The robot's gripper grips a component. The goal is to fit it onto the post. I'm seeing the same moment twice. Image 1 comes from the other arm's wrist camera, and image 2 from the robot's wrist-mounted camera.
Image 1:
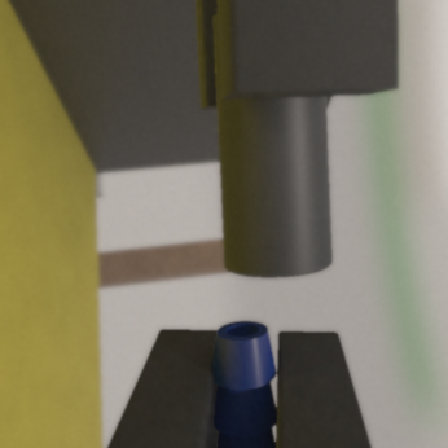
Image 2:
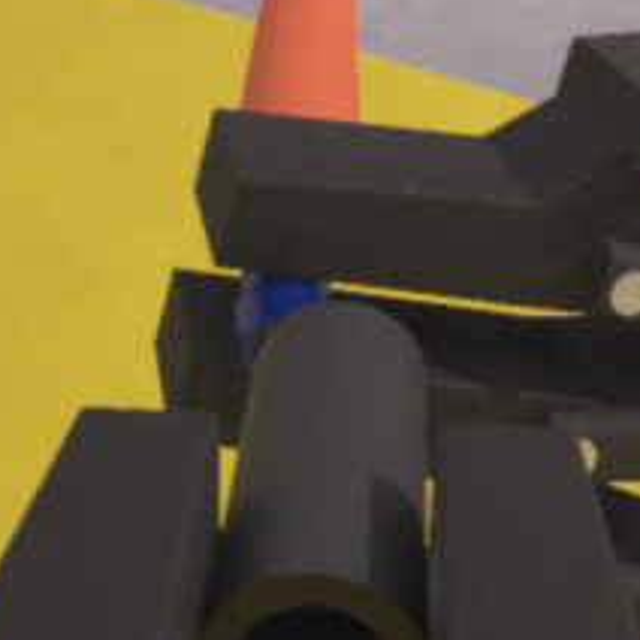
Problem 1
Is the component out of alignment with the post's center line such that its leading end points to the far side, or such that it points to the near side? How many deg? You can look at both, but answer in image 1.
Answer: Near side, 3 degrees
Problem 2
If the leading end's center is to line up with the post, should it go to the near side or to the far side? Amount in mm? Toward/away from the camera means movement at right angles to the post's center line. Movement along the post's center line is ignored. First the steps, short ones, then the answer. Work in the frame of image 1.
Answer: Image 1: leading end at (278, 265), post at (242, 330)
Image 2: leading end at (340, 375), post at (279, 352)
Let g be the gap along the axis, d the offset away from image 1's camera, and s the offset to the right in image 1
s ≈ 5.1 mm
In image 1 it looks 7.8 mm out along the axis: 0.93 g + 0.37 d - 0.01 s = 7.8
In image 2 it looks 5.2 mm across the axis (right is positive): -0.99 d + 0.14 s = 5.2
Solving: g = 10.2 mm, d = -4.5 mm
=> Far side, 4.5 mm
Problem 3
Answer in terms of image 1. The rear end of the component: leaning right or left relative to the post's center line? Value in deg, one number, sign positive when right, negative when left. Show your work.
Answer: Leading end at (278, 265)
20 mm back along its center line: (272, 111)
If it were straight, that would be at (273, 111)
The difference has a component of 1.7 px left
At about 7.79 px/mm, that's 1.7 / 7.79 = 0.2 mm
Its rear end leans asin(0.2 / 20) = 1° that way, so its leading end points right
=> -1
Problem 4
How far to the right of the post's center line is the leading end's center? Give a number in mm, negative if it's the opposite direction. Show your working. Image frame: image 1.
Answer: Leading end at (278, 265), post at (242, 330)
Gap along the axis ≈ 10.3 mm
Pushed straight on, it lands at (280, 341)
Its miss has a component of 37.6 px right
Scale that way ≈ 7.39 px/mm
Offset = 37.6 / 7.39 = 5.1 mm
=> 5.1
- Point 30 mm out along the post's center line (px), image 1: (235, 114)
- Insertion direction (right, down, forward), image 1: [0.03, 1.00, 0.08]
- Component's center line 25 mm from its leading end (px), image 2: (319, 587)
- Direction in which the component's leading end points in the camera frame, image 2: [0.01, -0.29, 0.96]
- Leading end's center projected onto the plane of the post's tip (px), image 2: (340, 313)
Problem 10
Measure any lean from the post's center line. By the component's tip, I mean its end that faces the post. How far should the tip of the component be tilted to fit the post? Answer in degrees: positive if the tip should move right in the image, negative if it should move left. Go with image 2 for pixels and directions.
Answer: -3°
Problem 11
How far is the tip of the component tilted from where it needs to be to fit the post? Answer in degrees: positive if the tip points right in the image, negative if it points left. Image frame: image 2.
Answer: +3°
